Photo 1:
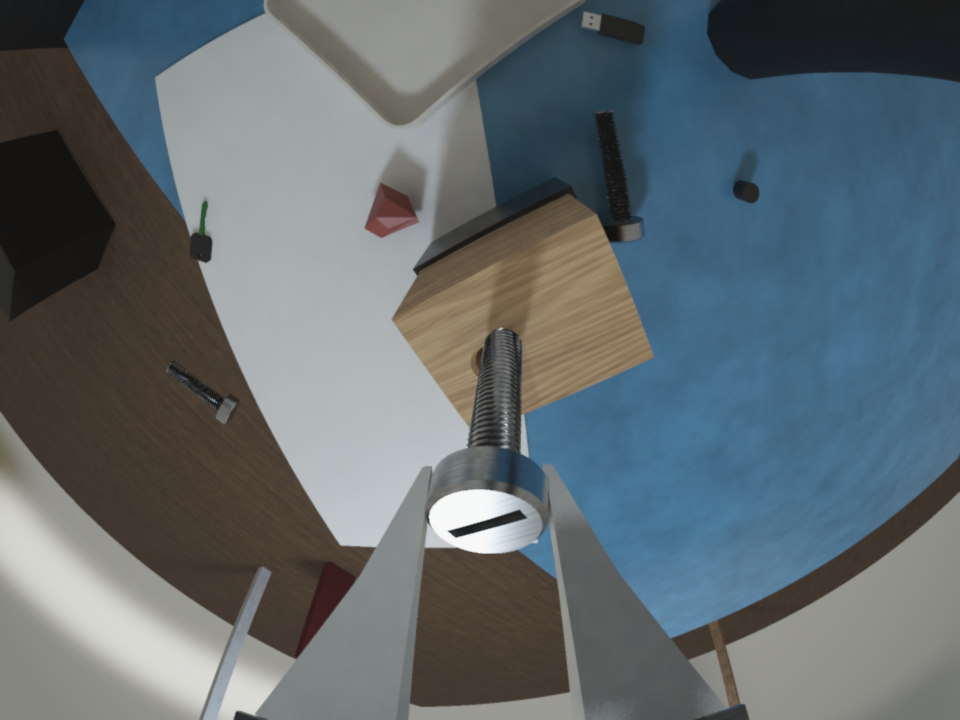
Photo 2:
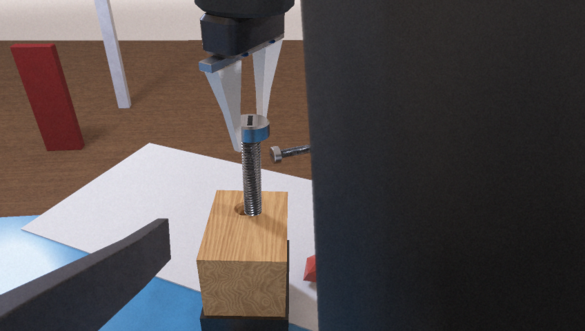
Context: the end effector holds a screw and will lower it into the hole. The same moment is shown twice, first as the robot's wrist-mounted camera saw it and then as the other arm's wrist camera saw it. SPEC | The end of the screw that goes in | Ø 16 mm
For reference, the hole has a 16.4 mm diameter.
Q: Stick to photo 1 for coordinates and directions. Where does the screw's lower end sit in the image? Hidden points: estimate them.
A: (503, 344)
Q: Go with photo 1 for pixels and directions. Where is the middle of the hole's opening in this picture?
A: (494, 362)
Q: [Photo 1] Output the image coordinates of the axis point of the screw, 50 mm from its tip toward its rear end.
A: (495, 425)
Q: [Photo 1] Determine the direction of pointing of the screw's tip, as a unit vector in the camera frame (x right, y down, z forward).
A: [0.09, -0.53, 0.84]
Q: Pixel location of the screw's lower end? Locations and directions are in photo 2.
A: (253, 211)
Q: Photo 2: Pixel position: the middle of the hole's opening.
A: (245, 208)
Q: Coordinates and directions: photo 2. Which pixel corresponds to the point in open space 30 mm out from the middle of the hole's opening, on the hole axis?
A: (244, 181)
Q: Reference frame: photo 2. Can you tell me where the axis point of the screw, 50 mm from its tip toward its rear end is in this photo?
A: (251, 162)
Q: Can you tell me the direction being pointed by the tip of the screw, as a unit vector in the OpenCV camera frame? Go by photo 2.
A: [-0.02, 0.88, 0.48]
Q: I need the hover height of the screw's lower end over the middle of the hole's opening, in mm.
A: 3.4 mm
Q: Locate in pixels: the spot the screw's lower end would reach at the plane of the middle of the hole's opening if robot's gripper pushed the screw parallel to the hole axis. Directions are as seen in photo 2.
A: (253, 214)
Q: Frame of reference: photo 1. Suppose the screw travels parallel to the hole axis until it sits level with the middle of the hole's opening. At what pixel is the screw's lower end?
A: (503, 340)
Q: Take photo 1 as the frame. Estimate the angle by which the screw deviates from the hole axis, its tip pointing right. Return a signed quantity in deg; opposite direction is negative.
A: 3
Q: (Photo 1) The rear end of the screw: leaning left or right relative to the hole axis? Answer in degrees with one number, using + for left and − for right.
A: 3
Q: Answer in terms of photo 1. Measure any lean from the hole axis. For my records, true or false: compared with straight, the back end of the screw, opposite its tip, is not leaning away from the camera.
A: False
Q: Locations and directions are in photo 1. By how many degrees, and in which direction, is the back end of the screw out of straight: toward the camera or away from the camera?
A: 2°, away from the camera
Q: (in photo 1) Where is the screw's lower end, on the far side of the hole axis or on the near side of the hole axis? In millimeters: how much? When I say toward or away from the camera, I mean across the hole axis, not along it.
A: near side, 10.9 mm
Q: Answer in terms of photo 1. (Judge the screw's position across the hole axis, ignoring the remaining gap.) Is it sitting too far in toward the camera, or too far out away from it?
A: Too far in toward the camera
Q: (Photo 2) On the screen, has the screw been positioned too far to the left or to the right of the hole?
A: It has been positioned too far to the right.
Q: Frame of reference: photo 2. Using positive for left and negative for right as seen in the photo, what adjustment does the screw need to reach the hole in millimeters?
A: +6.6 mm
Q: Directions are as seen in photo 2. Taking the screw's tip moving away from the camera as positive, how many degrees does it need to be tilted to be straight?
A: 3°
